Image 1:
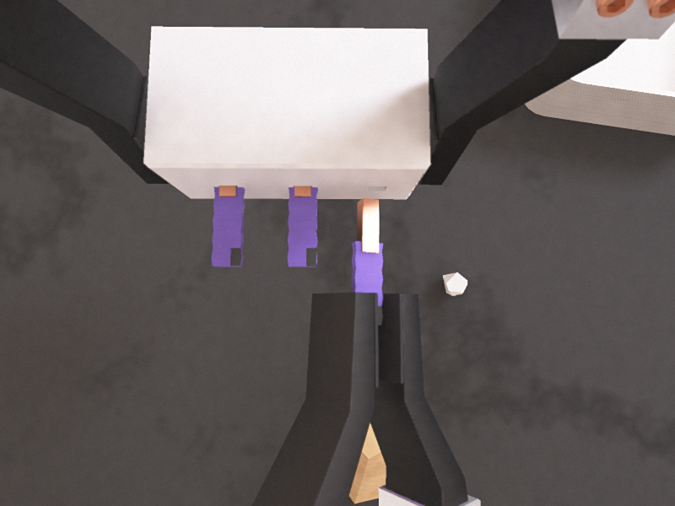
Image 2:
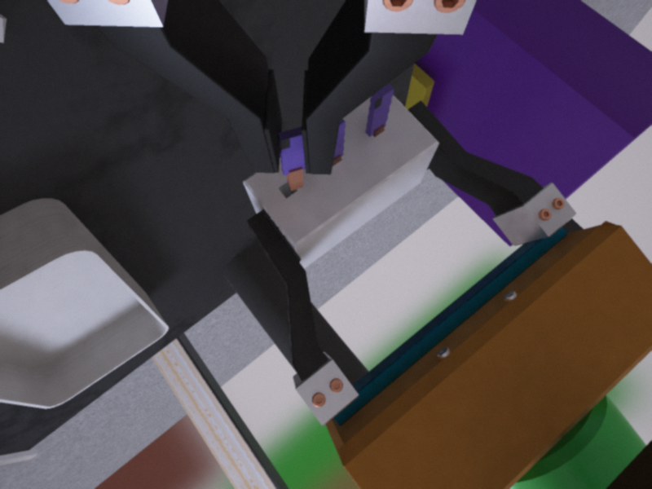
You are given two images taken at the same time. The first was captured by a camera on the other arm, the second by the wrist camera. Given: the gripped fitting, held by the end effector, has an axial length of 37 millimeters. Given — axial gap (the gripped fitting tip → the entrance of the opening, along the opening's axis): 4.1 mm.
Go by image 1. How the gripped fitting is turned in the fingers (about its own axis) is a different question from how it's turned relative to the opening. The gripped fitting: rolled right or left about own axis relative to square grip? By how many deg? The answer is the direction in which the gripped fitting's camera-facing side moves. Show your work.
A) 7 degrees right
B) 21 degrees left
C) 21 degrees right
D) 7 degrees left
Across its leading end, its midline runs from [360, 199] to [375, 201]
Square in the fingers, that would run from [362, 199] to [373, 202]
So it's rolled about 21° left
Answer: B
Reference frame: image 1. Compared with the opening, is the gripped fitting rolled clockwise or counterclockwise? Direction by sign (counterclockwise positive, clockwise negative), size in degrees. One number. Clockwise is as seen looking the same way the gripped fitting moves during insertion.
-18
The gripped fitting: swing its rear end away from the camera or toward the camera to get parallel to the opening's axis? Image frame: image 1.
Away
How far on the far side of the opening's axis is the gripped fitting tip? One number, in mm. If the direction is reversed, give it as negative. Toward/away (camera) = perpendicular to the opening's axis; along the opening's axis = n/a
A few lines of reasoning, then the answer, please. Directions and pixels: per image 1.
Image 1: leading end at [368, 200], opening at [376, 188]
Image 2: leading end at [295, 183], opening at [287, 189]
Let g be the gap along the axis, d the offset away from image 1's camera, and s the offset to the right in image 1
s ≈ -2.6 mm
In image 1 it looks 3.5 mm out along the axis: 0.97 g + 0.26 d = 3.5
In image 2 it looks 1.6 mm out along the axis: 0.43 g + 0.78 d - 0.45 s = 1.6
Solving: g = 4.1 mm, d = -1.7 mm
Answer: -1.7
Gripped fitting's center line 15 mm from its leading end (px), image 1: [367, 249]
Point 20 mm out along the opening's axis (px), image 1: [377, 253]
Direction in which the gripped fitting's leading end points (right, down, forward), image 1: [0.02, -0.98, 0.17]
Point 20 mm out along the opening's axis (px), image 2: [282, 165]
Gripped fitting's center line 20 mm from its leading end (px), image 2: [293, 159]
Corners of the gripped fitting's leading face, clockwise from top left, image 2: [287, 179], [299, 176], [303, 187], [291, 191]
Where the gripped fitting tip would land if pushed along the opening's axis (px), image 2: [295, 188]
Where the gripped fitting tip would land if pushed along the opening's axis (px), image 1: [368, 187]
